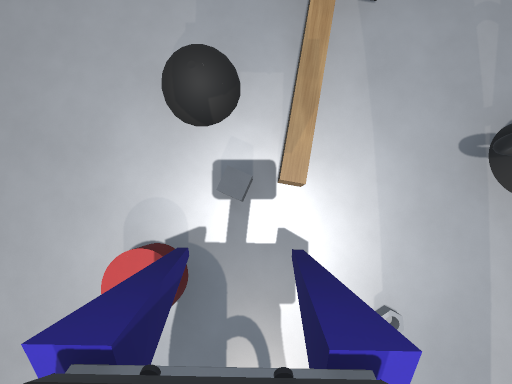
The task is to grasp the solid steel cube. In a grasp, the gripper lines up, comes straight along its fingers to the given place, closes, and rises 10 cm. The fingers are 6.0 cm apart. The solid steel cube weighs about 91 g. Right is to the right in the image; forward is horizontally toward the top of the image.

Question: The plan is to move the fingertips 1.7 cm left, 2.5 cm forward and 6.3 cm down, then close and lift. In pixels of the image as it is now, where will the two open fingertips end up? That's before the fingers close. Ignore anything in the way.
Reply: [192, 209] and [261, 210]

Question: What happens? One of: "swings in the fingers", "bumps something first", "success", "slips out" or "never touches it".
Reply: never touches it

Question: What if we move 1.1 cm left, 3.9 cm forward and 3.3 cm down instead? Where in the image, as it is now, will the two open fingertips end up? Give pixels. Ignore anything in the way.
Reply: [189, 189] and [269, 190]
